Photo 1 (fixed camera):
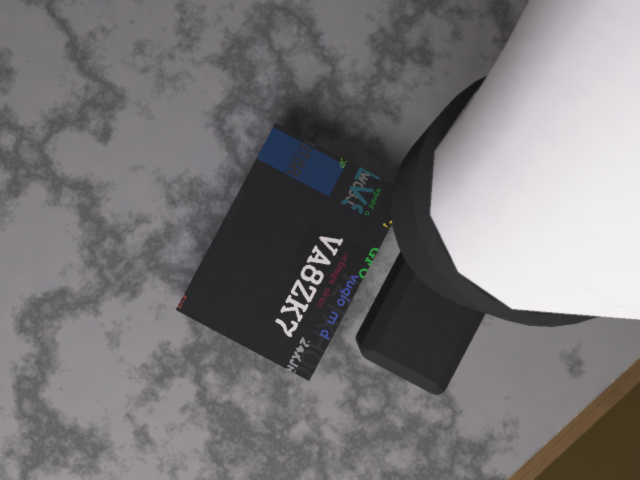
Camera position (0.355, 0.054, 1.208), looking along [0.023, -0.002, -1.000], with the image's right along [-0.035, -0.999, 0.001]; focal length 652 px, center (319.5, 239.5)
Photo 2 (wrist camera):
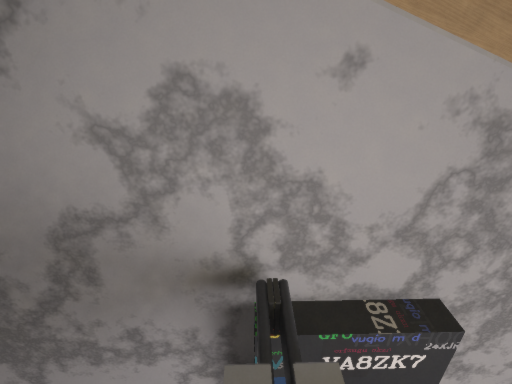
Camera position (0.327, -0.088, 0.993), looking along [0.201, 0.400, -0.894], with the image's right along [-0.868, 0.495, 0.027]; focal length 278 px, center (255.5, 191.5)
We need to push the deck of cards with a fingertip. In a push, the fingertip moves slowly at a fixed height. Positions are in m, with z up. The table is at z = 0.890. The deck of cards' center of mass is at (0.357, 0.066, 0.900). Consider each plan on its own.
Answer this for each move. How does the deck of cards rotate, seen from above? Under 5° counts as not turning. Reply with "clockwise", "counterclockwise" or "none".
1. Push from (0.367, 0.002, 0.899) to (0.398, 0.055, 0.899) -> counterclockwise
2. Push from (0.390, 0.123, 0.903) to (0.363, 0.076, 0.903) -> none
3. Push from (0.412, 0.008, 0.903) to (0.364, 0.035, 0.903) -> clockwise
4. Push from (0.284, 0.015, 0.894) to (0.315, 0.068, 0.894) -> clockwise
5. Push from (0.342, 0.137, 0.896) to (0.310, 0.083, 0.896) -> counterclockwise
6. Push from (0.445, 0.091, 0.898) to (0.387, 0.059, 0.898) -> clockwise
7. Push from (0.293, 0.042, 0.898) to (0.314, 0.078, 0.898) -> clockwise
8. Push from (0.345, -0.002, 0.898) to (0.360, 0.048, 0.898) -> counterclockwise
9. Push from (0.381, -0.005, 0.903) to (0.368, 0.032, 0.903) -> counterclockwise
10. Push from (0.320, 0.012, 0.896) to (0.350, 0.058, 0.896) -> none
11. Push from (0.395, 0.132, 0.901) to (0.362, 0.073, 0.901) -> none
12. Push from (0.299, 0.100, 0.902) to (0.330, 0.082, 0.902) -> none
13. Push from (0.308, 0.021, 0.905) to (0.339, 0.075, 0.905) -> clockwise
